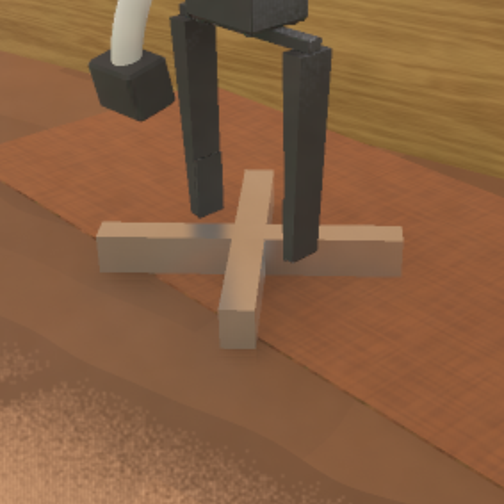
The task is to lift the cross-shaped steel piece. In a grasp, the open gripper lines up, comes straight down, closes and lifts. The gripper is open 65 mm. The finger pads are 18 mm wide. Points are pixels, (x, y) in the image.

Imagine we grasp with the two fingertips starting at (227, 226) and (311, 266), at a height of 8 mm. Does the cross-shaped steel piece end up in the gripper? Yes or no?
No
